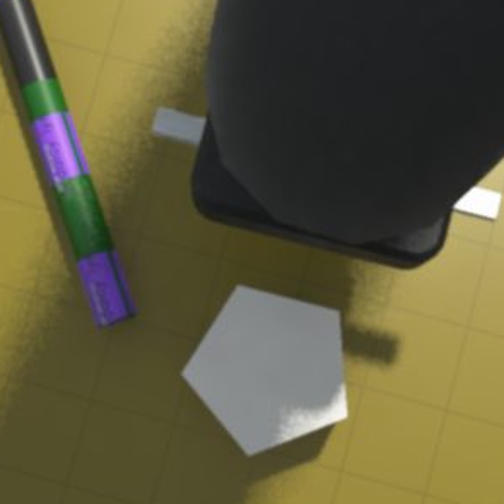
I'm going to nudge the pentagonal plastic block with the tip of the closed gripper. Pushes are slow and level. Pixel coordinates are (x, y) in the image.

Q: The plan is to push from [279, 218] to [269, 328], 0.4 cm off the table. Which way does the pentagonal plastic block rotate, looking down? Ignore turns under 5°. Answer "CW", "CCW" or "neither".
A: neither
